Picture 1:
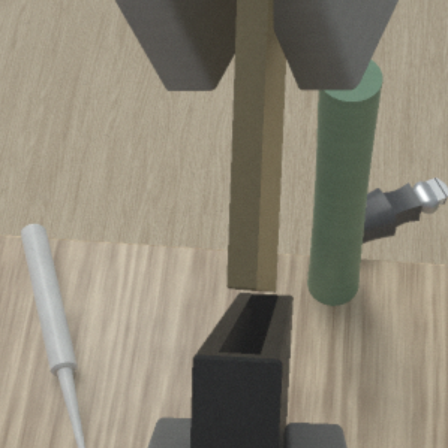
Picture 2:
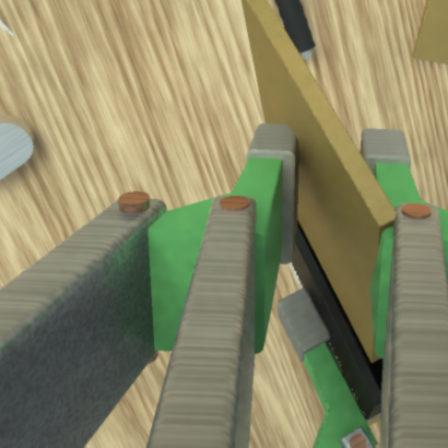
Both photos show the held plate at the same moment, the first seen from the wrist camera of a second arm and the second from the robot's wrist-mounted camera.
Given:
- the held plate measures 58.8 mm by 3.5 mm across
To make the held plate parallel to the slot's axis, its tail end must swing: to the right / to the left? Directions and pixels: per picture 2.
right

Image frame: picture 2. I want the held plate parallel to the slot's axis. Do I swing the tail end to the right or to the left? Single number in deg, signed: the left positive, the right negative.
-3

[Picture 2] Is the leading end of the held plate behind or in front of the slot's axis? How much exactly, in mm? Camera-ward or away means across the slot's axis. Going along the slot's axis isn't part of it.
4.2 mm behind

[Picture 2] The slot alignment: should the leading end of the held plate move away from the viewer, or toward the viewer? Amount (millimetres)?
4.2 mm toward

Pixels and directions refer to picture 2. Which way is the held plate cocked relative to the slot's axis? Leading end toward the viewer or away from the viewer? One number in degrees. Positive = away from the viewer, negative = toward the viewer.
-5

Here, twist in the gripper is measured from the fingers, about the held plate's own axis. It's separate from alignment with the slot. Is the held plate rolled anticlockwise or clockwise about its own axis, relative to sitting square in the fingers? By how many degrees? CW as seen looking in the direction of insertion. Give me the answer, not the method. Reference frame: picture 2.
28° anticlockwise

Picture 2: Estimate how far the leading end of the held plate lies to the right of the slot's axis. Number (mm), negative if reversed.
-2.6

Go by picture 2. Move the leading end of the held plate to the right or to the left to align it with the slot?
right
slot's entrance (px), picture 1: [255, 317]
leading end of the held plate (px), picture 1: [256, 290]
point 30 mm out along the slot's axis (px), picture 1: [264, 98]
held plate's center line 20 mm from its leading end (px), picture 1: [262, 151]
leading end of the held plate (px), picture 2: [325, 258]
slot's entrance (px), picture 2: [334, 278]
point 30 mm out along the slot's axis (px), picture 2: [337, 238]
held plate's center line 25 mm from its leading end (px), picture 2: [321, 213]
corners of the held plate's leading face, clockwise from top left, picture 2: [275, 175], [286, 170], [384, 356], [371, 363]
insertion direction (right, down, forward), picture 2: [-0.05, 0.49, 0.87]
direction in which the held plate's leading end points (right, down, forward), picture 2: [0.00, 0.57, 0.82]
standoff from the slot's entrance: 3.4 mm
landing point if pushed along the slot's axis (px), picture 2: [325, 262]
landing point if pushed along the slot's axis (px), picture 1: [255, 313]

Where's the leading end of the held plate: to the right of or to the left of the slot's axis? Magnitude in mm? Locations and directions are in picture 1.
0.1 mm right

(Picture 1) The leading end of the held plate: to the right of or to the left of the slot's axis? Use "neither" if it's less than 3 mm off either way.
neither
